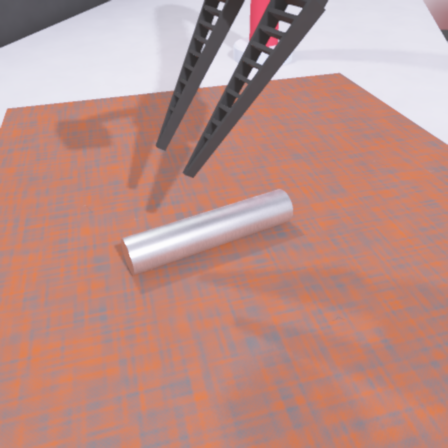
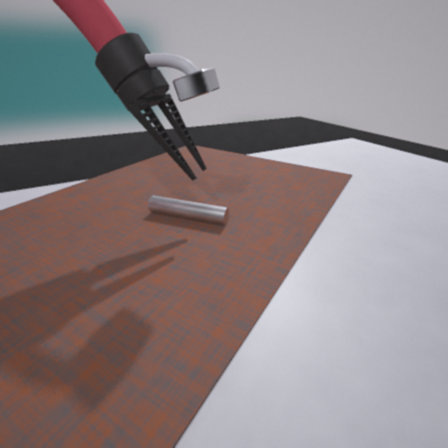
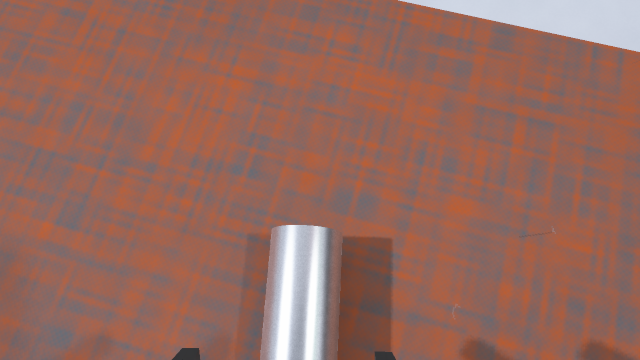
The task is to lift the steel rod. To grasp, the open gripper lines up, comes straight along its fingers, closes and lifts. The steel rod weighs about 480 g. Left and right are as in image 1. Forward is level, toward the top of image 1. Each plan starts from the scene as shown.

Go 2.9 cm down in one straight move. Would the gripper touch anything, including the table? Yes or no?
No

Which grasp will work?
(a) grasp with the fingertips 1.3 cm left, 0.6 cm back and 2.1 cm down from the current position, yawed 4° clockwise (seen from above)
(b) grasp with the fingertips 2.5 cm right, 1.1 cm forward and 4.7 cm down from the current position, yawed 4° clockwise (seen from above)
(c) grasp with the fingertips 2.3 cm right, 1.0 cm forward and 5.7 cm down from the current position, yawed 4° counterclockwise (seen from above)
(c)

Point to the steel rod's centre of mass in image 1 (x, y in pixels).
(210, 229)
